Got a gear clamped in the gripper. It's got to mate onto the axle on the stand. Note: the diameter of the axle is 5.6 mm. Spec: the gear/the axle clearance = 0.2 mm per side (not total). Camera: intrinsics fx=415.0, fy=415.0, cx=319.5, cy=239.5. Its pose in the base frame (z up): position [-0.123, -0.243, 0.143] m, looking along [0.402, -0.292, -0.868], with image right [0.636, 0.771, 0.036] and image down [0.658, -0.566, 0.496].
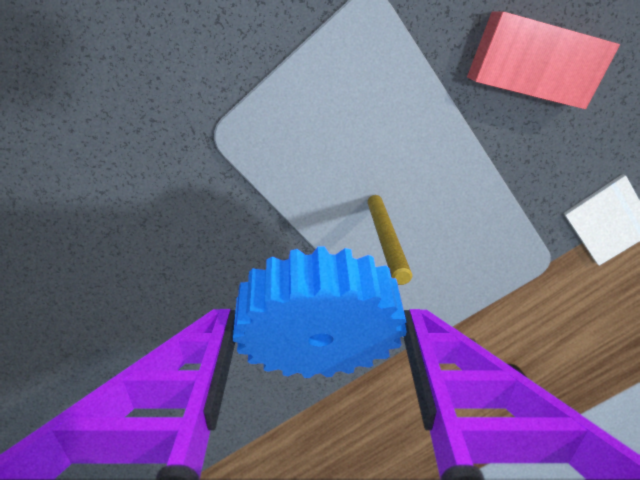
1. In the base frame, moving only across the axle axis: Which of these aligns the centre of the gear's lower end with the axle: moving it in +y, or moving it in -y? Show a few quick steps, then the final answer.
Move right ≈ 22.6 mm, along [0.46, 0.89, 0.00]
Move away from the camera ≈ 3.7 mm, along [0.89, -0.46, 0.00]
y: 22.6 × 0.89 + 3.7 × -0.46 = 18.4 mm
Final answer: +y
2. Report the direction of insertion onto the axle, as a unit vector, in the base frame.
[0.00, 0.00, -1.00]
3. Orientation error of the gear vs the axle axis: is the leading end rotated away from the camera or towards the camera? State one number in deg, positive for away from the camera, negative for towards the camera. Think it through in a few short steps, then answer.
If it were straight, the gear would be seen about 38° from end-on
It's seen about 55° from end-on
Its back end leans 55 - 38 = 17° away from the camera, so its leading end points towards the camera
Final answer: -17
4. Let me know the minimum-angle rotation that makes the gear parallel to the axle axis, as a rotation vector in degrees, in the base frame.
[-10, -14, 0]
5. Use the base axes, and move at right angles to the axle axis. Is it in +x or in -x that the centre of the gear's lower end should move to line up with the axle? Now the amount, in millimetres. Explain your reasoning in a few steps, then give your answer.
Move right ≈ 22.6 mm, along [0.46, 0.89, 0.00]
Move away from the camera ≈ 3.7 mm, along [0.89, -0.46, 0.00]
x: 22.6 × 0.46 + 3.7 × 0.89 = 13.7 mm
Final answer: +x, 13.7 mm
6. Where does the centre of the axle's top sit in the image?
(402, 278)
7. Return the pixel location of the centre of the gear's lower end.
(318, 299)
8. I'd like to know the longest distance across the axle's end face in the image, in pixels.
16 px
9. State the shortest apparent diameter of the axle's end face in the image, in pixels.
13 px
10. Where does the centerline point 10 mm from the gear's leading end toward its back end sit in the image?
(320, 335)
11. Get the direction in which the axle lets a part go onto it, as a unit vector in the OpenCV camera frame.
[-0.04, -0.50, 0.87]
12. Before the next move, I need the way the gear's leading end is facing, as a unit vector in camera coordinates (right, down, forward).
[-0.06, -0.73, 0.68]
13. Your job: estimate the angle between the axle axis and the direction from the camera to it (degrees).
37°
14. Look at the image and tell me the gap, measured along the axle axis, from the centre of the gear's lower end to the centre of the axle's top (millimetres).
7.2 mm
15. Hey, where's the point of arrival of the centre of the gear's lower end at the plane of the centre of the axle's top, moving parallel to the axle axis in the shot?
(317, 283)
